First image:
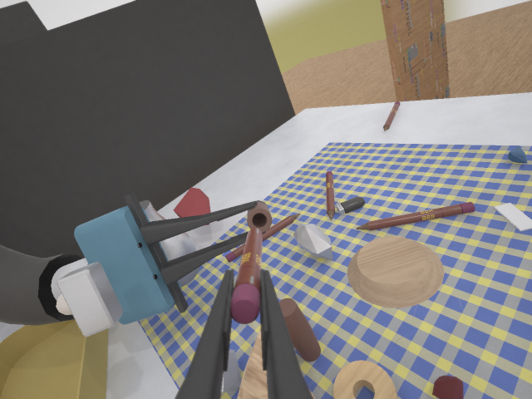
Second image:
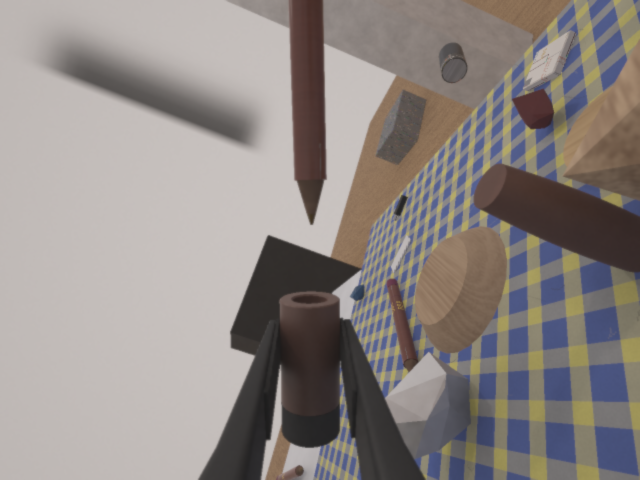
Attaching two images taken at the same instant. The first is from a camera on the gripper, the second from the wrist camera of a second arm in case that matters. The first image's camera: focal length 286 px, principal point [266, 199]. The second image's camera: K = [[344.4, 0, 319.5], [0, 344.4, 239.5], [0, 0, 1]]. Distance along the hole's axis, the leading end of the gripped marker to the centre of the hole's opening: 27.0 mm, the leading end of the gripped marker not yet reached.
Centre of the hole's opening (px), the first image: [259, 220]
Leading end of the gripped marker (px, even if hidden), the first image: [255, 230]
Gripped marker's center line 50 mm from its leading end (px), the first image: [252, 250]
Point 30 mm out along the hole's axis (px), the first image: [260, 228]
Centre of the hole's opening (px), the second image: [310, 298]
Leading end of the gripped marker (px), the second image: [311, 224]
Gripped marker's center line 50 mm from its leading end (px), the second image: [307, 70]
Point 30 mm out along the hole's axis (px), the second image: [309, 215]
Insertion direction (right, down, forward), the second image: [0.00, 1.00, 0.09]
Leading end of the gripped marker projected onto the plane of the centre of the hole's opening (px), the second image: [312, 301]
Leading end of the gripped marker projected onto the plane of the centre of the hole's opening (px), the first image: [255, 223]
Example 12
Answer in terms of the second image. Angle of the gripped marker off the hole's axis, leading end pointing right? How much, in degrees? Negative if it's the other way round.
1.1
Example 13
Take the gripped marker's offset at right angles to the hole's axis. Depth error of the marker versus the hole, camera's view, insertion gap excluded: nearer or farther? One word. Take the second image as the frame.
nearer
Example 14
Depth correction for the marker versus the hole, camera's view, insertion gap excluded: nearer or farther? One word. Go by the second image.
farther
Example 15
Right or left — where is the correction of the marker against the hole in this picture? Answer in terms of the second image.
Left
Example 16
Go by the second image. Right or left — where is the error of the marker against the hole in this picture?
Right
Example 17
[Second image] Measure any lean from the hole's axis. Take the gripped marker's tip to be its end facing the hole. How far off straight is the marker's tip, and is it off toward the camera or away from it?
2.8°, away from the camera
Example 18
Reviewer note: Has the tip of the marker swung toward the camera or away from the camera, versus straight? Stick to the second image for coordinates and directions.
The tip has swung 2.8° away from the camera.
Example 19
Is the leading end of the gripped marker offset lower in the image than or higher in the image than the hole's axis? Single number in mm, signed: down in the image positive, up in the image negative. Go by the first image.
2.4
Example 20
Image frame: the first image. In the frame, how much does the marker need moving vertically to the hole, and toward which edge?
2.4 mm, toward the top edge
